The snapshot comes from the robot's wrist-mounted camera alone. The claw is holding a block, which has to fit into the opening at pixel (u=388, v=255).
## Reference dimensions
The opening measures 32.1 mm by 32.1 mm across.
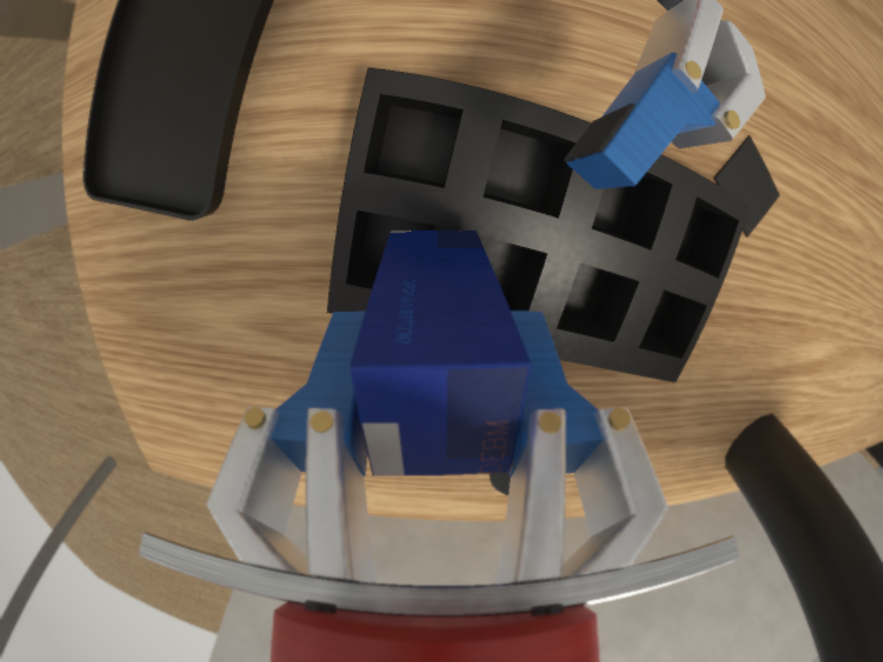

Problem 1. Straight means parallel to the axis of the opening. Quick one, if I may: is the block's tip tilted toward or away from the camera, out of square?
Toward

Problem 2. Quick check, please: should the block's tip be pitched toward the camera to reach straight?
No

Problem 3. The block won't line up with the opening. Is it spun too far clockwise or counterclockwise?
It's spun 13° too far counterclockwise.

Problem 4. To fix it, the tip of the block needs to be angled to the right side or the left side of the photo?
It needs to be angled to the right side.

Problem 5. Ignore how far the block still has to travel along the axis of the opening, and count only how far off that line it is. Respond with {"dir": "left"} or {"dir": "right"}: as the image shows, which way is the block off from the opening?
{"dir": "right"}

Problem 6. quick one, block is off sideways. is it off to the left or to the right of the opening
to the right

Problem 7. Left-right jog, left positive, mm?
18.5 mm
